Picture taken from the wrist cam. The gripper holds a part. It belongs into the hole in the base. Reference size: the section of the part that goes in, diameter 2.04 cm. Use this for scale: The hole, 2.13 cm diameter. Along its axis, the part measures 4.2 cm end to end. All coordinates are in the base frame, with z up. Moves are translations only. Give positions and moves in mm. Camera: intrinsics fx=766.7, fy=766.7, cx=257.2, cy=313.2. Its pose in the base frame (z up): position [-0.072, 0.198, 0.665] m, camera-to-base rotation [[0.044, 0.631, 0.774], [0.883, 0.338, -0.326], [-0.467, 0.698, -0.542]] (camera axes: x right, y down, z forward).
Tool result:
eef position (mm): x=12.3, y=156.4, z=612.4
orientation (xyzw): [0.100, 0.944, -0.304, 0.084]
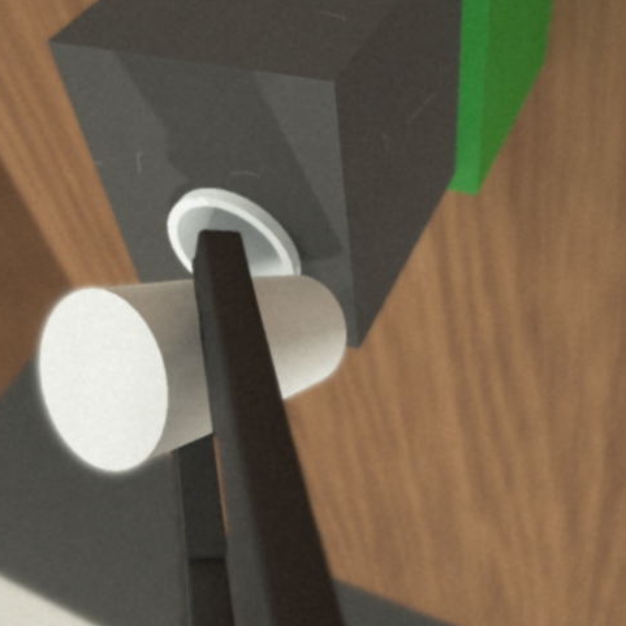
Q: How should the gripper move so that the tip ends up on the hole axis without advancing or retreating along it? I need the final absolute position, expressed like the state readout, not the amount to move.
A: x=10.7, y=139.2, z=612.4
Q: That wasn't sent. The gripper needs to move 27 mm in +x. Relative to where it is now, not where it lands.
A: x=27.0, y=0.0, z=0.0
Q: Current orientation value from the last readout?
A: [0.100, 0.944, -0.304, 0.084]
